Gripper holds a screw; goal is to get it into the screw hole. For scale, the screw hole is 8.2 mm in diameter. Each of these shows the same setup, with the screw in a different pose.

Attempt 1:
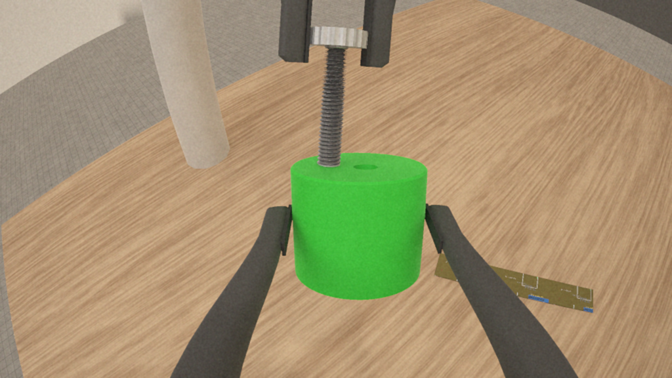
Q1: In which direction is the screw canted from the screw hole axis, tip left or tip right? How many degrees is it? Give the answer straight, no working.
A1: left, 4 degrees

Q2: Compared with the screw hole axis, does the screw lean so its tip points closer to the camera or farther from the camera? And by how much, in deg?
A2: farther, 3 degrees
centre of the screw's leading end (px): [328, 164]
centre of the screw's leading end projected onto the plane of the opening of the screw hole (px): [328, 165]

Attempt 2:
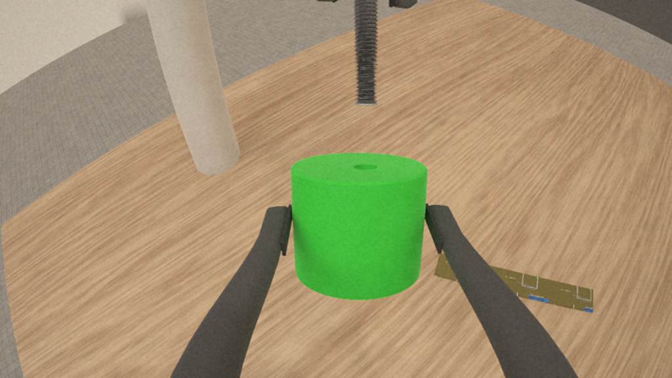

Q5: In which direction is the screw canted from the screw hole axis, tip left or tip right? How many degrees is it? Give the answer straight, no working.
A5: 0 degrees

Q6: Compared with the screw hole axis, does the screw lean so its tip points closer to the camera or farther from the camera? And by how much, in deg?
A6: 0 degrees
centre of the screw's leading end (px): [366, 104]
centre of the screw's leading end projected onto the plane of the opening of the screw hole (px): [365, 166]
